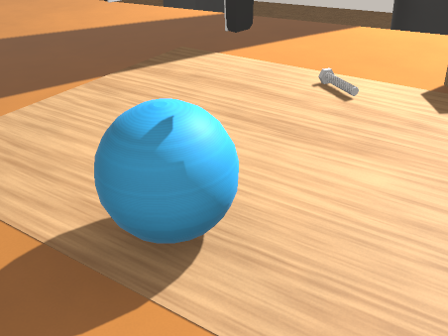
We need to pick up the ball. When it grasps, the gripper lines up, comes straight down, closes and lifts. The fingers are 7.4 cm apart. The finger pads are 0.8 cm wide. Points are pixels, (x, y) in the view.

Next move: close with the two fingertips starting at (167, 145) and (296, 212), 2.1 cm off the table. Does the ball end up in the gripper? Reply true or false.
false
